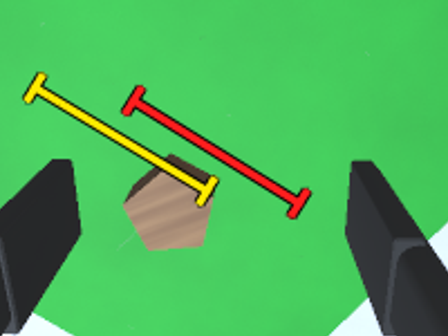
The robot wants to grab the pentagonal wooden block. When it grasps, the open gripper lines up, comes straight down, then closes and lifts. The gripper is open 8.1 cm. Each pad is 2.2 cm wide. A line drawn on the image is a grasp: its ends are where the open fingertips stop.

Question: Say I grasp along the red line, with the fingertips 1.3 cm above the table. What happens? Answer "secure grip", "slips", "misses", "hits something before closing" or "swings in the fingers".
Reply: misses
